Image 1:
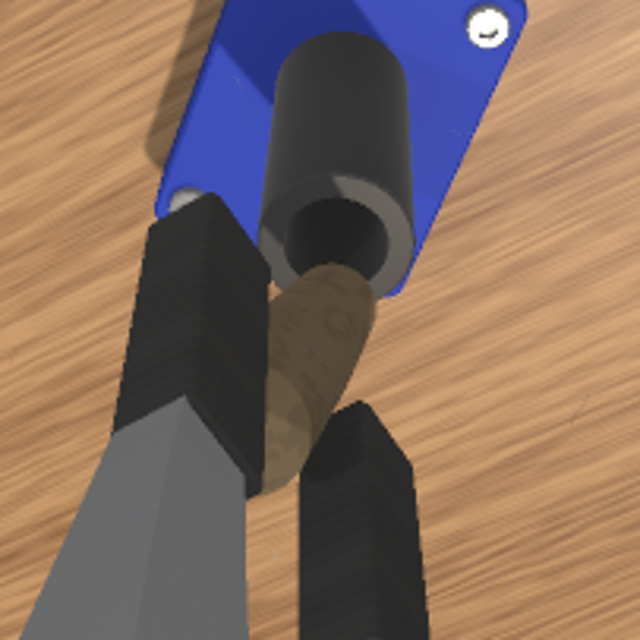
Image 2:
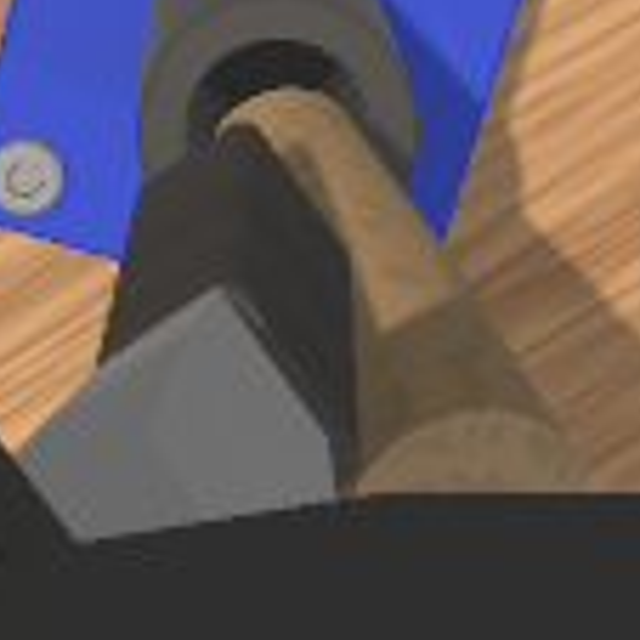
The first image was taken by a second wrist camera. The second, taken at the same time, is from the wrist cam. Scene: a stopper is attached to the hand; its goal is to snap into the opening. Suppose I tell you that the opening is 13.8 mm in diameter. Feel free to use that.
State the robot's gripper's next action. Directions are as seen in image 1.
Tilt the stopper's tail end 11° to the right and 16° away from the viewer, pivoting on its tip. Shift the stopper 0.8 mm toward the viewer. Then push it straight in.

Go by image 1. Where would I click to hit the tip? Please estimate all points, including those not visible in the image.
x=333, y=306

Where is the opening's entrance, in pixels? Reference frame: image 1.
x=336, y=244

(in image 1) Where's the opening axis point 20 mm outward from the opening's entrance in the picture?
x=332, y=327

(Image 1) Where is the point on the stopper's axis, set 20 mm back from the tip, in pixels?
x=297, y=354

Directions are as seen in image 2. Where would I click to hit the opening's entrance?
x=277, y=132

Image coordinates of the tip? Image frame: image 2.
x=283, y=160

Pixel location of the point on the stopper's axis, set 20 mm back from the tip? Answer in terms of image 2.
x=355, y=302

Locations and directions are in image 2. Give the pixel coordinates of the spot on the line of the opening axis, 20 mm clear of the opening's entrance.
x=285, y=189

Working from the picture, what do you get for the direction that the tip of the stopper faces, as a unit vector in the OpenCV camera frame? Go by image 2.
[-0.24, -0.46, 0.86]

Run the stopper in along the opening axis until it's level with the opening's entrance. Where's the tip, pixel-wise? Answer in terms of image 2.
x=277, y=121

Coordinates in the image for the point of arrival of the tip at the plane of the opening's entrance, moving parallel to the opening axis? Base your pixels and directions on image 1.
x=335, y=249

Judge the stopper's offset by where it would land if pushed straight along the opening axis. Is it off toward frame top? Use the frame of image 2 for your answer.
Yes
